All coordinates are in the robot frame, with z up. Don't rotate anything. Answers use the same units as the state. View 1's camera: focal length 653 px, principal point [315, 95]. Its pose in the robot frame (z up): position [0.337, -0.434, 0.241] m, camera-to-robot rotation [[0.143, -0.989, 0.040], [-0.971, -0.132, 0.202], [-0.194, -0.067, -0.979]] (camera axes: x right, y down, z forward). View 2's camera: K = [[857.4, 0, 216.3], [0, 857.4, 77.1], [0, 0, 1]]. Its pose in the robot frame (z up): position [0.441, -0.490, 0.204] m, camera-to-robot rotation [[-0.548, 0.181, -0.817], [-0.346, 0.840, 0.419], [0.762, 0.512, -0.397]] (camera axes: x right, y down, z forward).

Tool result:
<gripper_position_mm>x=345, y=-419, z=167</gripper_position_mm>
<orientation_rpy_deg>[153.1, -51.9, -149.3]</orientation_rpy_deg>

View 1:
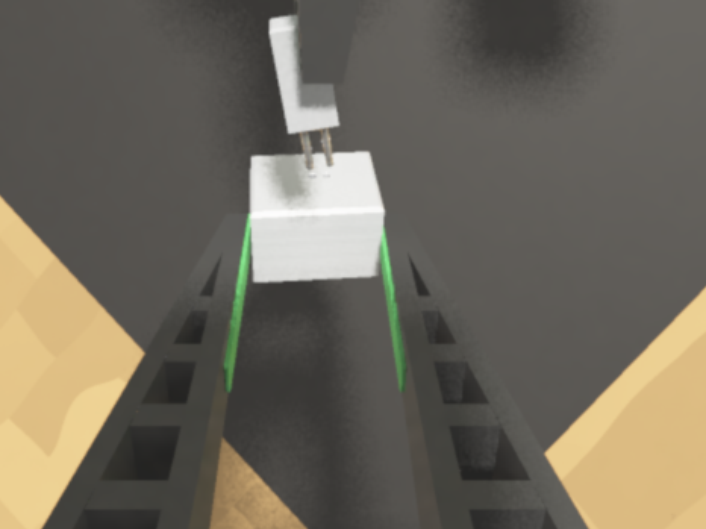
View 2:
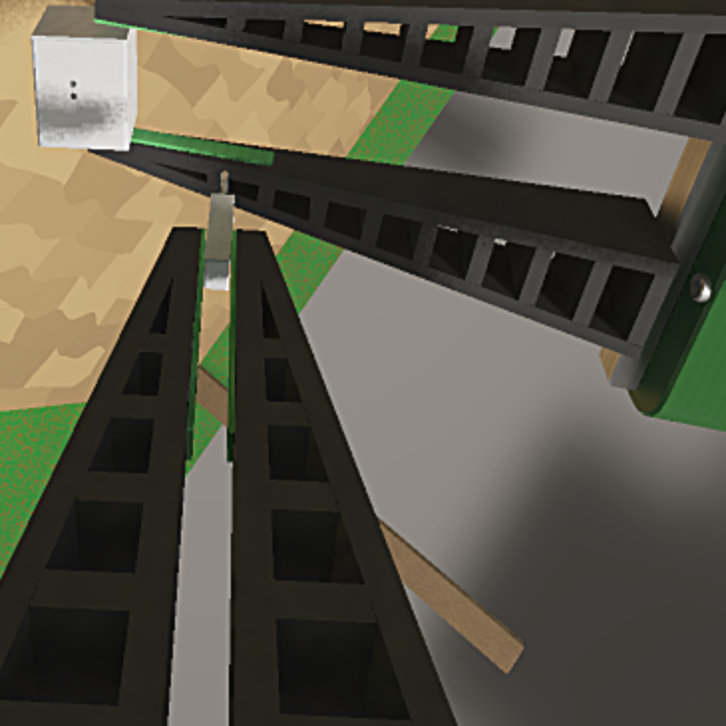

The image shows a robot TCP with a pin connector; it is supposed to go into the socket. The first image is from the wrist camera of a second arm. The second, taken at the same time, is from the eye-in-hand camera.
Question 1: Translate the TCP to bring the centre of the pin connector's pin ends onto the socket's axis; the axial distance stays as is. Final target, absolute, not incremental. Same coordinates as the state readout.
x=361, y=-413, z=144
